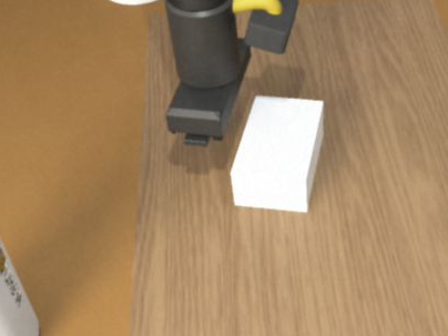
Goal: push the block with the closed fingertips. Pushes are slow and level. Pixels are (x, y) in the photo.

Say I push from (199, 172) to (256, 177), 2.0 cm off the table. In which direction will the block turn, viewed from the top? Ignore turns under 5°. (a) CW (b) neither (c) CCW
c
